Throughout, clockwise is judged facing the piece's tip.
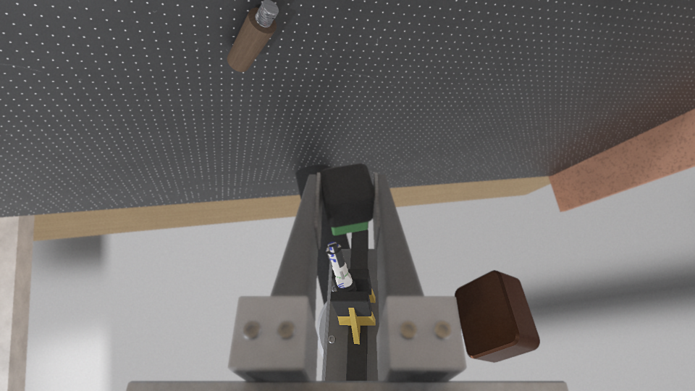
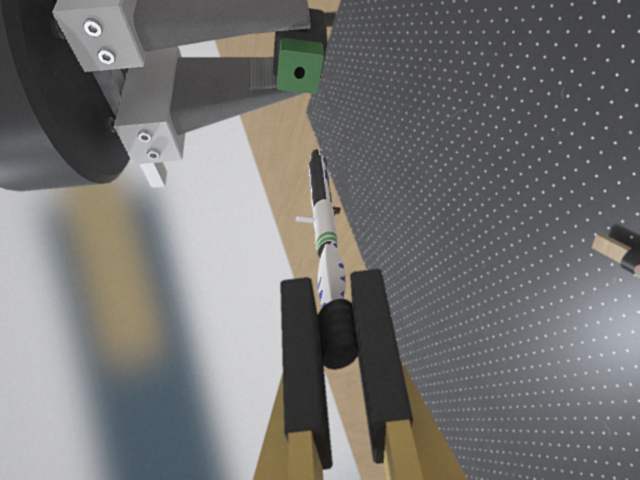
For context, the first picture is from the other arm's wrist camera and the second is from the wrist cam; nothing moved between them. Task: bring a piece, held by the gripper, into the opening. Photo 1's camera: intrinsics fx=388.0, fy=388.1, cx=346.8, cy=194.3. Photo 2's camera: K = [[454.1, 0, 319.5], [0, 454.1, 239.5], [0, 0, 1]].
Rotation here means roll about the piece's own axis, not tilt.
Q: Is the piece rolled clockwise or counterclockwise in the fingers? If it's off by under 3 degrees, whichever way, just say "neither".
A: Counterclockwise

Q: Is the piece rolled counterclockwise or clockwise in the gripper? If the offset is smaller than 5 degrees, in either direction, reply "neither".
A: Counterclockwise
